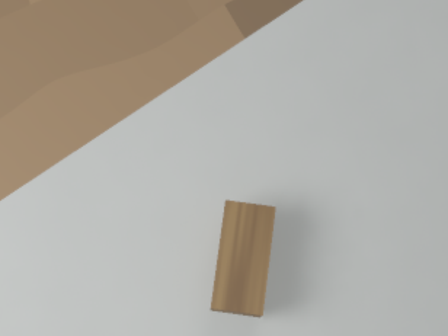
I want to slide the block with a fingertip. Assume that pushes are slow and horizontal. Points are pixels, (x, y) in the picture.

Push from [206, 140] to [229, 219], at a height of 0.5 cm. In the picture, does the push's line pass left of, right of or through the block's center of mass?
Through it

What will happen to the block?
It slides along with almost no turn.
